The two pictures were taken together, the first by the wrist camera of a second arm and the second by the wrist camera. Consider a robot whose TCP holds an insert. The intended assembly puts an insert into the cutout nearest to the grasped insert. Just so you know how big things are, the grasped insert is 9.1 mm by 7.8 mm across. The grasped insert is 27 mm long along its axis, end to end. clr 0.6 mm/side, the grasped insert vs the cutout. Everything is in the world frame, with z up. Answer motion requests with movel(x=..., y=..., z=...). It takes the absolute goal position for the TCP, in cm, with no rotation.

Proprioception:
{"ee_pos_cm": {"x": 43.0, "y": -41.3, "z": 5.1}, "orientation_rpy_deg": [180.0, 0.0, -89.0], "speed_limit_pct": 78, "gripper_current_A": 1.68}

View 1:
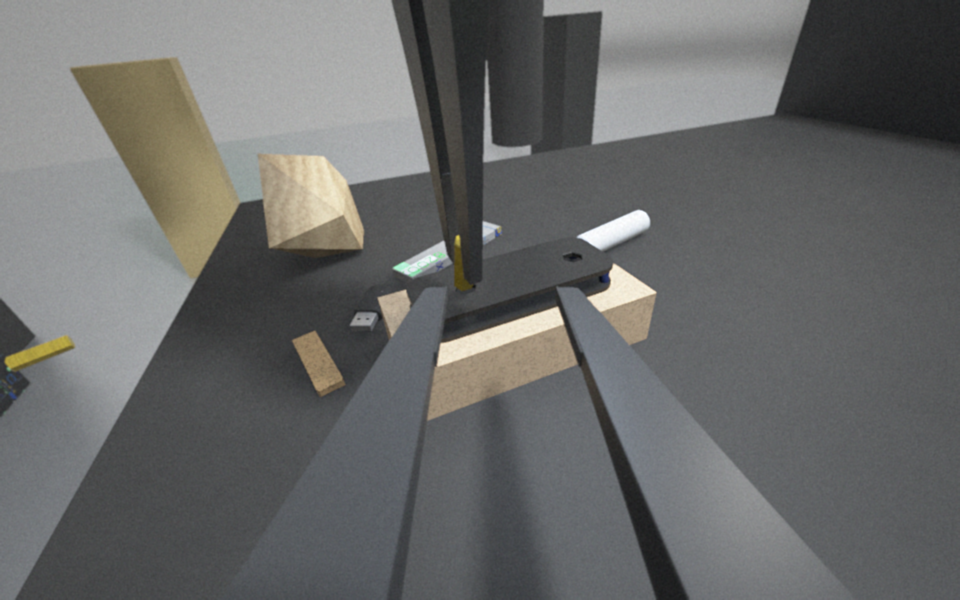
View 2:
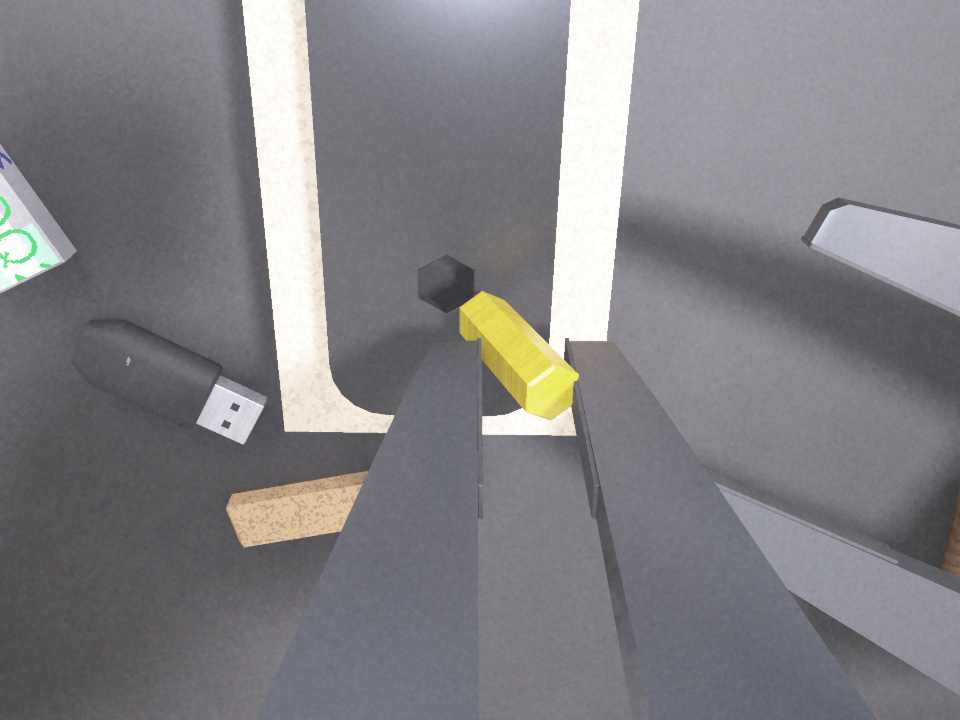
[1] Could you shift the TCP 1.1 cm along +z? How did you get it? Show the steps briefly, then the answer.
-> Now at {"x": 43.0, "y": -41.3, "z": 5.1}
Move by {"x": 0.0, "y": 0.0, "z": 1.1}
x: 43.0 + 0.0 = 43.0
y: -41.3 + 0.0 = -41.3
z: 5.1 + 1.1 = 6.2
Answer: movel(x=43.0, y=-41.3, z=6.2)
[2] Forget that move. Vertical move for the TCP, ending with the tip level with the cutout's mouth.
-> movel(x=43.0, y=-41.3, z=4.5)
